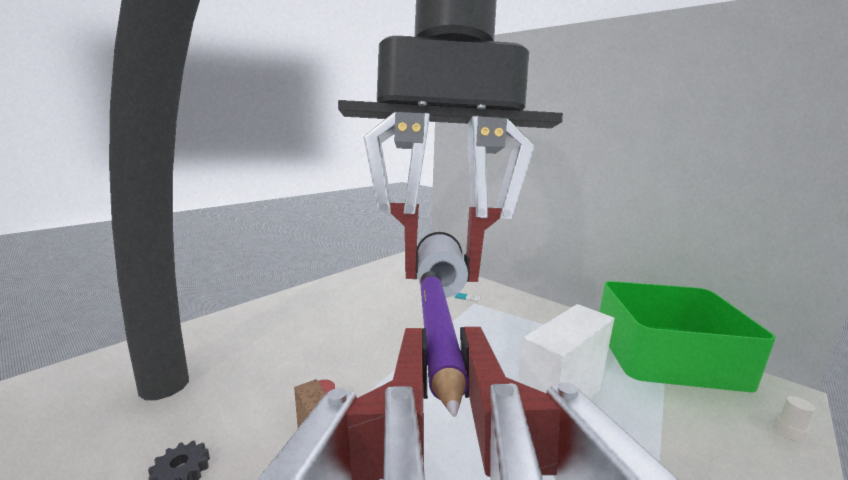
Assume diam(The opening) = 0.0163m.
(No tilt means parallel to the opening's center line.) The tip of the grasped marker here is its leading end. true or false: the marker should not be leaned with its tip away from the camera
true
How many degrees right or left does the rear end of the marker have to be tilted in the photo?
2° left.
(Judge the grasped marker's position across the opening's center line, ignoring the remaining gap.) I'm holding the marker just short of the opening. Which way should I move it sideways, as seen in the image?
Right.
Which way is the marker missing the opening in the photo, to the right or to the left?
It's missing it to the left.
